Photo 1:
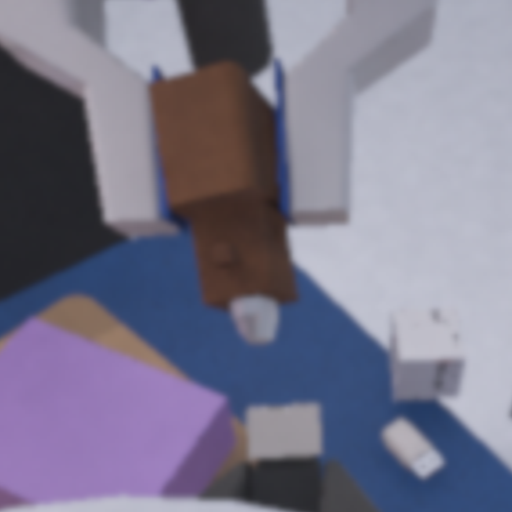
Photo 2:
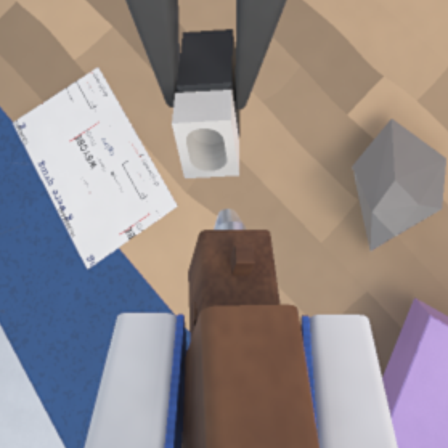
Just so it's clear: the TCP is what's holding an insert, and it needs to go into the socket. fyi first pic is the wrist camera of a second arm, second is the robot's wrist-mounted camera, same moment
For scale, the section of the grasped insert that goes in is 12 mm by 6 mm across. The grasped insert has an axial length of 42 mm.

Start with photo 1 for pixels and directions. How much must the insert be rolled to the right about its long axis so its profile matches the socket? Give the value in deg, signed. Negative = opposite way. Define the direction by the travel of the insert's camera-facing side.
16.2

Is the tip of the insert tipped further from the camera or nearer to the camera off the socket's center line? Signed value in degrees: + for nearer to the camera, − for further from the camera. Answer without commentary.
3.0

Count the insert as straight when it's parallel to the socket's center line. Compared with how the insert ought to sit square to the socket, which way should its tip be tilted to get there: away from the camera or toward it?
Away from the camera

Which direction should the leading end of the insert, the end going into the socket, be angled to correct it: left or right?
left

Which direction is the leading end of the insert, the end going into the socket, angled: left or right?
right

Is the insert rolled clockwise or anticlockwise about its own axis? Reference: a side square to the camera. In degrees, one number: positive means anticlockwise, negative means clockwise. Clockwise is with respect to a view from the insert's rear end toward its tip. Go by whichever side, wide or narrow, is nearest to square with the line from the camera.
-17.9

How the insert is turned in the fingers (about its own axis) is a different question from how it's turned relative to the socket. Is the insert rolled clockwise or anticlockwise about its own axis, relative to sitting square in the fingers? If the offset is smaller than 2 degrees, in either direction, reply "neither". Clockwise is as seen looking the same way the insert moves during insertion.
clockwise

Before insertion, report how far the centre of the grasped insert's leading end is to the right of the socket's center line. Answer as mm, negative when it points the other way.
-3.4

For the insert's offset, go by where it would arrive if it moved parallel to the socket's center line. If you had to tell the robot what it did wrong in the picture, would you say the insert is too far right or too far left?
I'd say it's too far left.

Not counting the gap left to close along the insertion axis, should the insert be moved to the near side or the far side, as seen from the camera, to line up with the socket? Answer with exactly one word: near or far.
near

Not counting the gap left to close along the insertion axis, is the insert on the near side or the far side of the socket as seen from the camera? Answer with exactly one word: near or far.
far

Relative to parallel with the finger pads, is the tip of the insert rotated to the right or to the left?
right
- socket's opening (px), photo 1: (283, 407)
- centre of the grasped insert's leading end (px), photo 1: (259, 340)
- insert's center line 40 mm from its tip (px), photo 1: (222, 113)
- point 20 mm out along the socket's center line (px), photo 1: (275, 288)
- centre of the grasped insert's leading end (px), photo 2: (225, 218)
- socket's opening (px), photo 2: (206, 150)
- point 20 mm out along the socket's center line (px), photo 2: (201, 244)
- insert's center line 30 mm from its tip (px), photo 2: (240, 399)
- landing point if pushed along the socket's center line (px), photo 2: (226, 166)
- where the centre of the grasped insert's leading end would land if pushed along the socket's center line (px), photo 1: (264, 407)

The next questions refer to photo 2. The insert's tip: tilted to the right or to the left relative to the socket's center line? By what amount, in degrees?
left, 6.1 degrees

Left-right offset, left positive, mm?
-4.3 mm

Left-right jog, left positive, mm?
4.3 mm
